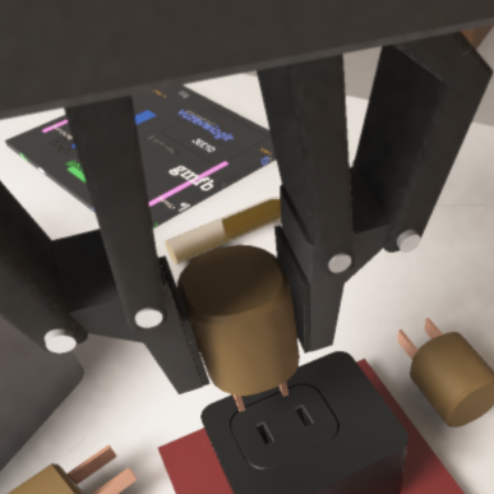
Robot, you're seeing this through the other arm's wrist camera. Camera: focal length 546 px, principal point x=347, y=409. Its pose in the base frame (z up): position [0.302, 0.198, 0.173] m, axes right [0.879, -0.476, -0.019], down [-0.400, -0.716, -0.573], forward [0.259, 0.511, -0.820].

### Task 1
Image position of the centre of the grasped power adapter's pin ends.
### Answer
x=261, y=395
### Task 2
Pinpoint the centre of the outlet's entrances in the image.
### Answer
x=284, y=424
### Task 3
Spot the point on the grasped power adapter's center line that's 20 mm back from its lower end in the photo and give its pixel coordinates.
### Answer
x=249, y=348
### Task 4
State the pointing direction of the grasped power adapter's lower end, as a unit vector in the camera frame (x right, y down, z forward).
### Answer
[0.02, 0.57, 0.82]
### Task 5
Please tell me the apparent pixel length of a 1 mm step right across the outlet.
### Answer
3.4
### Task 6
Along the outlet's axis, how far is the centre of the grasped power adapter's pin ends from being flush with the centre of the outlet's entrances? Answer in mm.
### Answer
10.6 mm
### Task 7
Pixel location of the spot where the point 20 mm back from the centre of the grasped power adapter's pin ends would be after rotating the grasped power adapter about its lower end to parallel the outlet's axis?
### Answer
x=249, y=348
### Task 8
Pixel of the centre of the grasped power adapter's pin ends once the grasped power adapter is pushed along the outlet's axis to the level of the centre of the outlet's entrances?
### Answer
x=266, y=416
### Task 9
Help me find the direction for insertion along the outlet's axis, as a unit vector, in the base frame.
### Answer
[0.00, 0.00, -1.00]
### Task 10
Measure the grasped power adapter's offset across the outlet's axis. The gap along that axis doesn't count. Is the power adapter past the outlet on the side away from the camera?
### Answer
Yes
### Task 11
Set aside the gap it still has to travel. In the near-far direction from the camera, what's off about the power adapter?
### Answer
It's too far from the camera.
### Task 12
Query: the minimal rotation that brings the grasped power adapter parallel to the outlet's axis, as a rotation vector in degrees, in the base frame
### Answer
[0, 0, 0]
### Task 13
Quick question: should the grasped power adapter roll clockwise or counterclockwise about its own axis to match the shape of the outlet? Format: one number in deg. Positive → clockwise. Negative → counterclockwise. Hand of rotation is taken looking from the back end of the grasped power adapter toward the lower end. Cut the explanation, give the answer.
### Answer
-5
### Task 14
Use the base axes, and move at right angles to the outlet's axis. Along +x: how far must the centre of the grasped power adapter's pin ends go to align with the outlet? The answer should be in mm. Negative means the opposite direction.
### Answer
3.5
